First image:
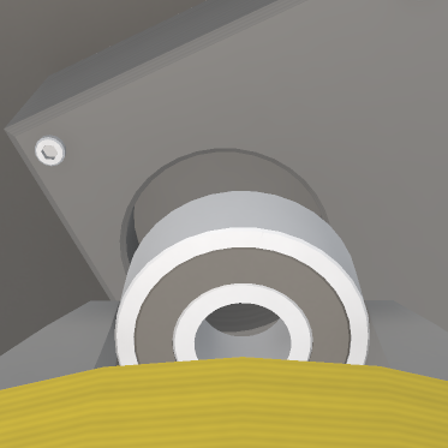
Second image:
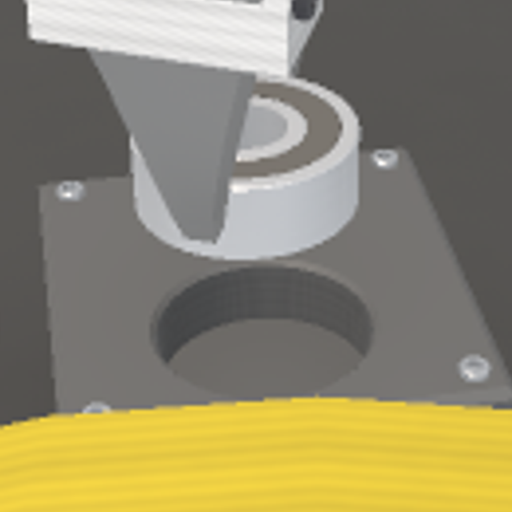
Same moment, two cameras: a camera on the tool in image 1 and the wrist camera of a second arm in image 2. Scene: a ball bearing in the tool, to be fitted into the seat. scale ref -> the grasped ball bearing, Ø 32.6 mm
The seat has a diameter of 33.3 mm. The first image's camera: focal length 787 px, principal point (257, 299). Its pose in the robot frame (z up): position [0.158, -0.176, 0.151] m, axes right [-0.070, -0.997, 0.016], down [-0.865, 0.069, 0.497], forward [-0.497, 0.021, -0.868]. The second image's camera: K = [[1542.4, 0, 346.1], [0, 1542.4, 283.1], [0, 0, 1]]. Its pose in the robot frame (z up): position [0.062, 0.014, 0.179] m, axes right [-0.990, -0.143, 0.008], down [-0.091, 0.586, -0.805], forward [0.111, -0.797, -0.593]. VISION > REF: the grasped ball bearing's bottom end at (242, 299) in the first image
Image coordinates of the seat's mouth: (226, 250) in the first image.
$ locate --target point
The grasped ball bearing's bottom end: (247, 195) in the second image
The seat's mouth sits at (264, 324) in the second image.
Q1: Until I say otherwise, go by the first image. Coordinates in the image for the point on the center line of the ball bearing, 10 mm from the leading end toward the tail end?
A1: (242, 337)

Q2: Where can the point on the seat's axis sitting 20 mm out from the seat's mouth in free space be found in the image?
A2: (223, 311)

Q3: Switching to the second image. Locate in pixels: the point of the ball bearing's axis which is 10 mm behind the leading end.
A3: (245, 136)

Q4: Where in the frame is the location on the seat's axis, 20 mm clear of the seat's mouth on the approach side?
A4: (261, 216)

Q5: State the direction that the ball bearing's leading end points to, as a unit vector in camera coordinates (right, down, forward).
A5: [-0.01, 0.81, 0.59]

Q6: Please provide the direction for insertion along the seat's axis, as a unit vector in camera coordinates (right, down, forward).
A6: [-0.01, 0.80, 0.59]

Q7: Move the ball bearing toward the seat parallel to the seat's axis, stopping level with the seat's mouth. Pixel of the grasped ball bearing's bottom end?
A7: (251, 311)

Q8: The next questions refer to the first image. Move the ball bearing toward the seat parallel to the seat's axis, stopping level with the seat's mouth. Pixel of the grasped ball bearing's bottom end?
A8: (242, 234)

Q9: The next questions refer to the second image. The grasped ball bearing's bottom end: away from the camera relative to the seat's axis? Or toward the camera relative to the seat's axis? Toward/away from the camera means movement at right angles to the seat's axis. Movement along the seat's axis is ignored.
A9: away

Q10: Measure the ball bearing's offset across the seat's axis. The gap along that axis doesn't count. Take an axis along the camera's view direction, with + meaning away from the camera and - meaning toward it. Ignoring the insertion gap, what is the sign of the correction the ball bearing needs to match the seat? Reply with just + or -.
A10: -
